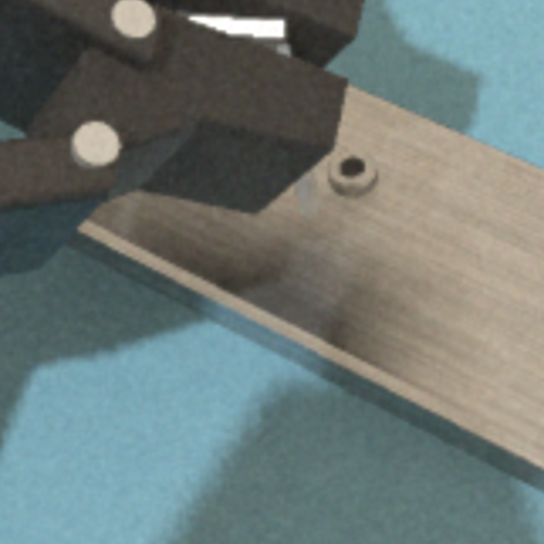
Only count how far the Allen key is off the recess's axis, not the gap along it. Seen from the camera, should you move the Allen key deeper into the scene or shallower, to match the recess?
Deeper
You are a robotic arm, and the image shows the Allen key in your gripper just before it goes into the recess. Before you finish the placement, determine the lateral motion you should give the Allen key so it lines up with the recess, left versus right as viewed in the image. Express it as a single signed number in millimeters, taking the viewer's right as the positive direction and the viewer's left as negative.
+6.2 mm
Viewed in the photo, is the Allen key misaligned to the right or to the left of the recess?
Left
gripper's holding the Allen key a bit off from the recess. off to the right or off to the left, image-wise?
to the left
